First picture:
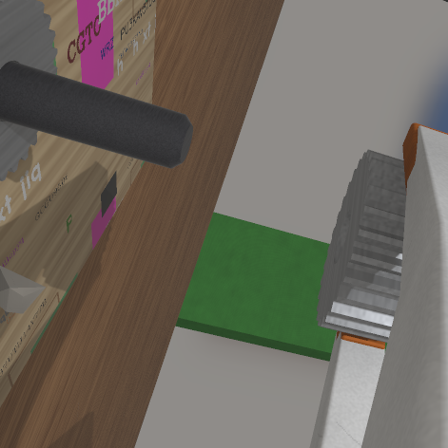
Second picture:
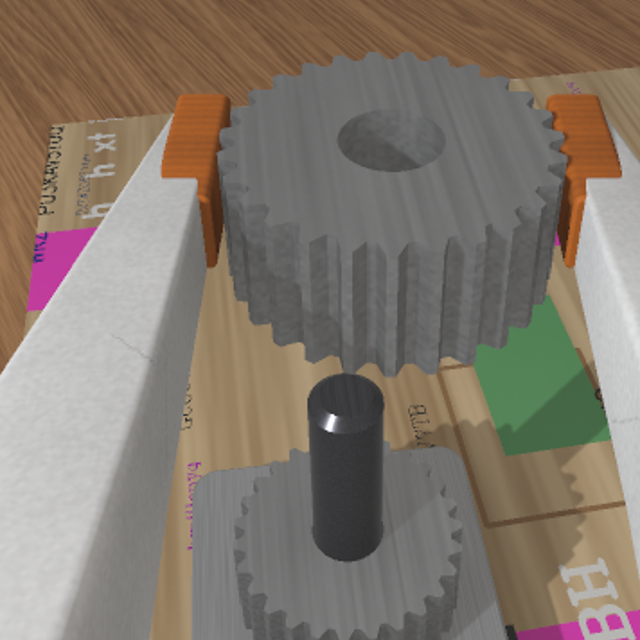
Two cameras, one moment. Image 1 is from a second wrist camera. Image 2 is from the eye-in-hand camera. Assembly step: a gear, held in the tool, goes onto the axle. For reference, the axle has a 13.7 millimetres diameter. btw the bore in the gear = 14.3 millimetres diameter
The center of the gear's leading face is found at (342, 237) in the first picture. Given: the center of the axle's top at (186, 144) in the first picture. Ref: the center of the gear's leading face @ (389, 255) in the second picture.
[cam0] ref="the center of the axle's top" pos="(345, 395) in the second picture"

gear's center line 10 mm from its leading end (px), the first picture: (379, 247)
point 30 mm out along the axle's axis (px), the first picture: (305, 179)
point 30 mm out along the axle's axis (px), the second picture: (343, 269)
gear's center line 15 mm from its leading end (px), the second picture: (390, 172)
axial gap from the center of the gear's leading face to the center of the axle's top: 42.5 mm
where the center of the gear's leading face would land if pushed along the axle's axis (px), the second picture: (385, 443)
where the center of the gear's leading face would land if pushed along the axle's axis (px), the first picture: (170, 189)

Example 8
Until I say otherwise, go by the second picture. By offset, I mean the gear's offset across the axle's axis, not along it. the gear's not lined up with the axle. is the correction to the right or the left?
to the left

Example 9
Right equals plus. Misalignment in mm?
6.9 mm

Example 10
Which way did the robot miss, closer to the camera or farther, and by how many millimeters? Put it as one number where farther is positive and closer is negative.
-10.4 mm

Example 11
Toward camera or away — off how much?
10.4 mm toward the camera.

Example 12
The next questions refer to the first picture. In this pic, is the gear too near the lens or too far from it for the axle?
Too near

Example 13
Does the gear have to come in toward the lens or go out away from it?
out

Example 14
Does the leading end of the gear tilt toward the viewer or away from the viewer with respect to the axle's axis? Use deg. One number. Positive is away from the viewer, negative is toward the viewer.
0
